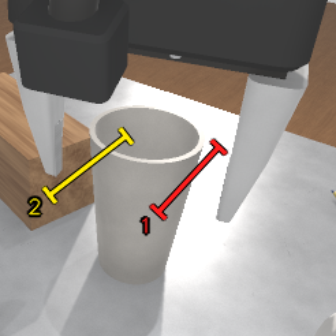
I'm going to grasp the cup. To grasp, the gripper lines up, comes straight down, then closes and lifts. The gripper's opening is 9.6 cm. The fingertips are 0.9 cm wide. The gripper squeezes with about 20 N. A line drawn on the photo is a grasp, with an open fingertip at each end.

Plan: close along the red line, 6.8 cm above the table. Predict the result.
A finger hits the cup on the way in.
